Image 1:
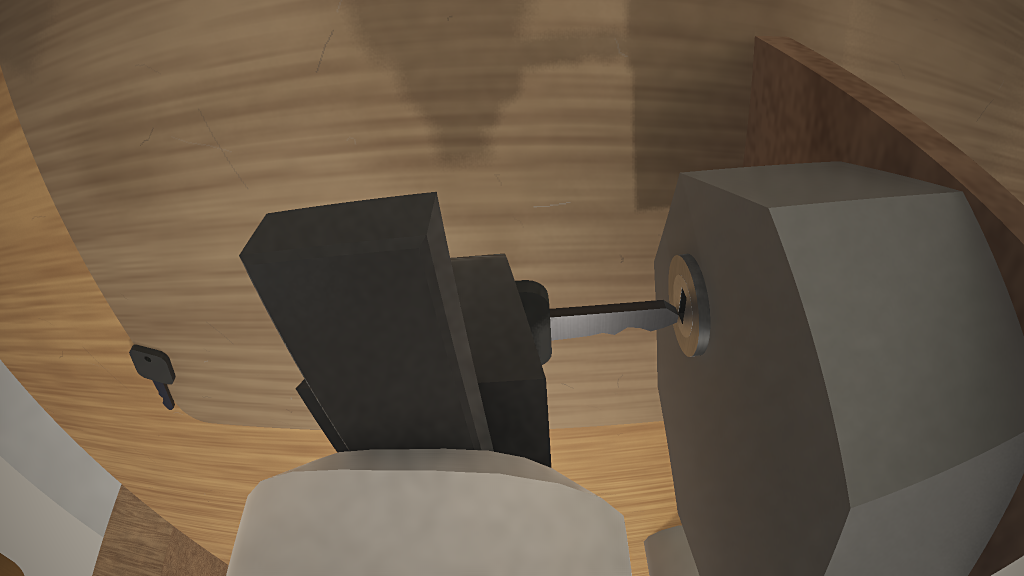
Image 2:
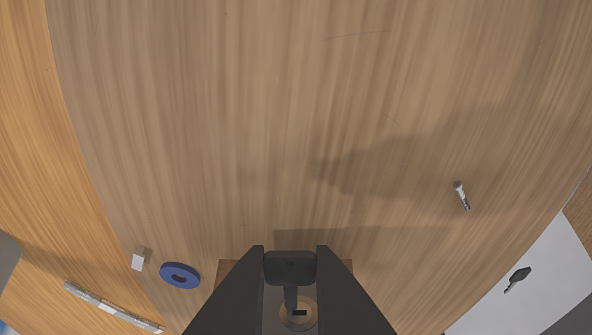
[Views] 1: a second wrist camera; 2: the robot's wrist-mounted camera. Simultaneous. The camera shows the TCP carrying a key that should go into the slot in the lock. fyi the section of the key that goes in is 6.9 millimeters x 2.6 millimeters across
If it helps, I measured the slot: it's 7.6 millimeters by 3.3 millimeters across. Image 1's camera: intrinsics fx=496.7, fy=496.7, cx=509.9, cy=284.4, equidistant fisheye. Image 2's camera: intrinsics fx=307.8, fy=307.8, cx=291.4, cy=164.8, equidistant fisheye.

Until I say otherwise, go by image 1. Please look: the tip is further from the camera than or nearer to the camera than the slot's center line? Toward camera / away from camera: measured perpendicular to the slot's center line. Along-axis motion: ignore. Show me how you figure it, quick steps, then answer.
Image 1: tip at (676, 314), slot at (682, 306)
Image 2: tip at (290, 308), slot at (299, 312)
Let g be the gap along the axis, d the offset away from image 1's camera, and s the offset downward in image 1
s ≈ 1.6 mm
In image 1 it looks 1.6 mm out along the axis: 0.96 g + 0.28 d = 1.6
In image 2 it looks -4.5 mm across the axis (right is positive): -0.69 d - 0.73 s = -4.5
Solving: g = 0.3 mm, d = 4.8 mm
=> Further

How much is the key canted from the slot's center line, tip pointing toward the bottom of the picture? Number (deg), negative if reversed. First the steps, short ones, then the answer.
Tip at (676, 314)
30 mm back along its center line: (535, 326)
If it were straight, that would be at (535, 333)
The difference has a component of 7.5 px toward the top of the picture
At about 4.82 px/mm, that's 7.5 / 4.82 = 1.6 mm
Its rear end leans asin(1.6 / 30) = 3° that way, so its tip points toward the bottom of the picture
=> 3
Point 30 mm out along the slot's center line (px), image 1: (535, 325)
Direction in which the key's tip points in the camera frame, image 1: [1.00, -0.08, -0.06]
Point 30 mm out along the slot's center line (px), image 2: (297, 285)
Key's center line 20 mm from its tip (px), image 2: (290, 290)
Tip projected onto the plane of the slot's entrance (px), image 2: (290, 309)
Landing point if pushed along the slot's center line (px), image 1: (677, 314)

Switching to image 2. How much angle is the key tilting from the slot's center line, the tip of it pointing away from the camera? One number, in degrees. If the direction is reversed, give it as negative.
-2

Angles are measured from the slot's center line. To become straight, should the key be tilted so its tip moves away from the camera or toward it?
It should be tilted so its tip moves away from the camera.

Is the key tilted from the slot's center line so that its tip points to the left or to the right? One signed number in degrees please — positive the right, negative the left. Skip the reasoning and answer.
-3

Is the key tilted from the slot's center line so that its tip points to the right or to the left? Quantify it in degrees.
3° left
